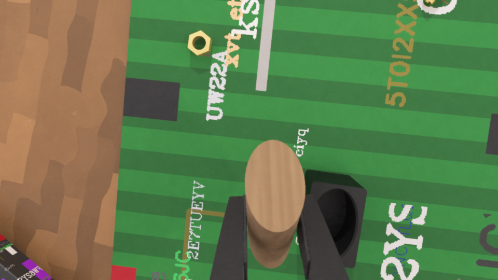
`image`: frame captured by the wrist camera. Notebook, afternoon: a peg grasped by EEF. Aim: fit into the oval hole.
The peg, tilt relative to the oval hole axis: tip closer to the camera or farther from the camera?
Farther
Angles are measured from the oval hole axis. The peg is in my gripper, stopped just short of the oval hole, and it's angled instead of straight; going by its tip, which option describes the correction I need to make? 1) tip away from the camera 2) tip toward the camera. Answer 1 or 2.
2
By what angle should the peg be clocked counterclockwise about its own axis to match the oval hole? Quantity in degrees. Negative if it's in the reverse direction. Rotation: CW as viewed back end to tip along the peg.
-10
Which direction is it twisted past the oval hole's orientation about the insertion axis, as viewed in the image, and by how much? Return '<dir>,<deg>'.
counterclockwise,10
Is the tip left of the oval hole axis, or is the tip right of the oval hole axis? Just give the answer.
Left
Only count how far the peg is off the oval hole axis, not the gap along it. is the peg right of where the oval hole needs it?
no
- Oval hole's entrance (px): [333, 225]
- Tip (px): [269, 231]
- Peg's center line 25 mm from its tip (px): [271, 214]
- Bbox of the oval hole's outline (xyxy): [311, 190, 356, 259]
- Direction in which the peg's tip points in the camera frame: [0.02, 0.50, 0.87]
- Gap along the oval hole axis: 10.0 mm
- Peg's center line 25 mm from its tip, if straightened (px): [268, 249]
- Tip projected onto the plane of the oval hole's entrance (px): [269, 225]
